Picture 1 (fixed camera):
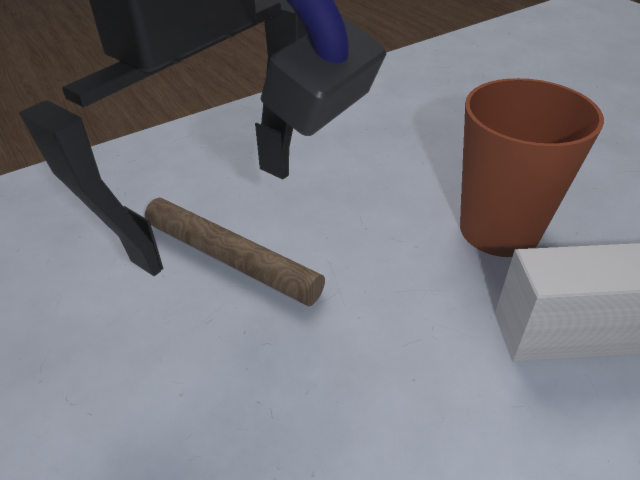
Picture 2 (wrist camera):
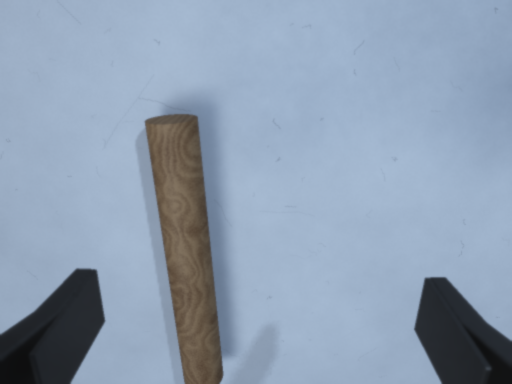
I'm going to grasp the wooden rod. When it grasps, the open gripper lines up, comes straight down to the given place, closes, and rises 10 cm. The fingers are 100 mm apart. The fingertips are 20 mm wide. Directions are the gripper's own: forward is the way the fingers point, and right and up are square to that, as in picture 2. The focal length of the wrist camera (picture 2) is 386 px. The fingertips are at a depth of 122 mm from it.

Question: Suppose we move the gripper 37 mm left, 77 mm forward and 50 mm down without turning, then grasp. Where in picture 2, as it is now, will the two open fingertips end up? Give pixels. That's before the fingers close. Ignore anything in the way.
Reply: [101, 281] and [283, 286]

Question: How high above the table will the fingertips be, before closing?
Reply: 15 mm

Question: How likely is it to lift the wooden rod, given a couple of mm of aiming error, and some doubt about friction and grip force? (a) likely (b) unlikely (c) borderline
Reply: c

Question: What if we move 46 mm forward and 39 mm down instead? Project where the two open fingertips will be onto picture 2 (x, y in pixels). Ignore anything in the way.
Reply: [151, 303] and [367, 308]
